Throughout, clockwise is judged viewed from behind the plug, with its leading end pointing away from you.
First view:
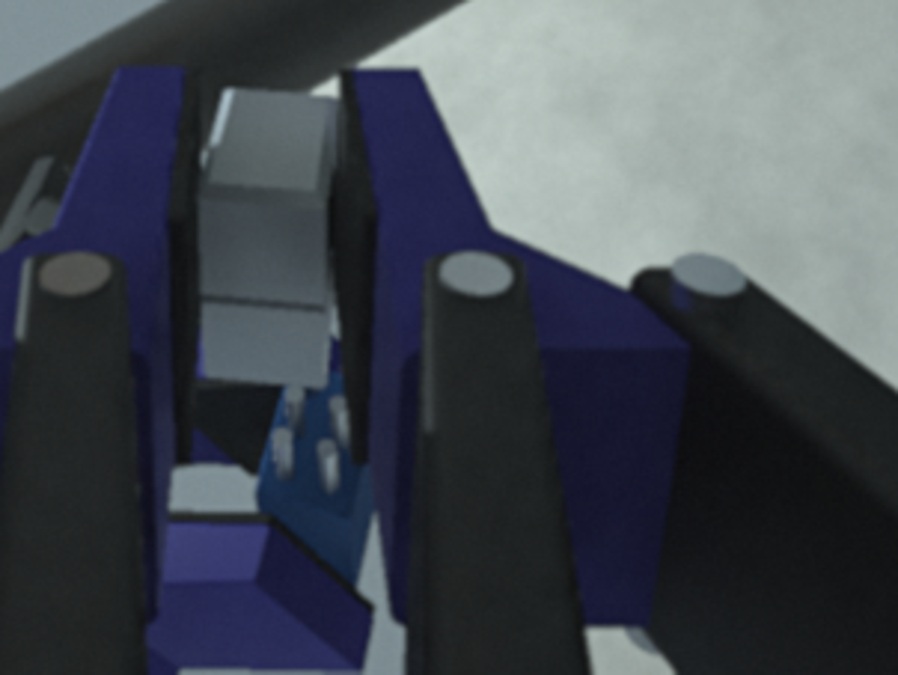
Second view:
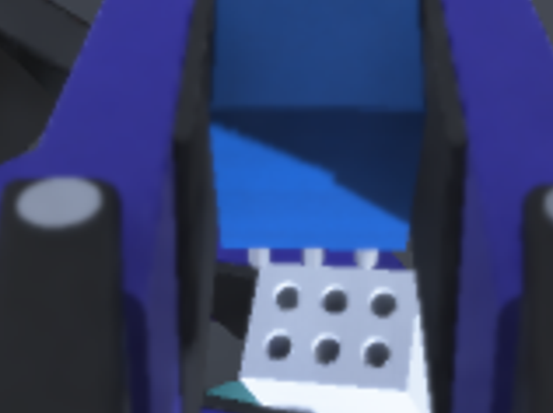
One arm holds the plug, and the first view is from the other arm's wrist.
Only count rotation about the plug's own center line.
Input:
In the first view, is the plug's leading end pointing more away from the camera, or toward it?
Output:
Toward
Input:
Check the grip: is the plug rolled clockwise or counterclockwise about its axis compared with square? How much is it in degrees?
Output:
0.0°
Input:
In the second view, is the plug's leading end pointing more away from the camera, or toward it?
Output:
Away
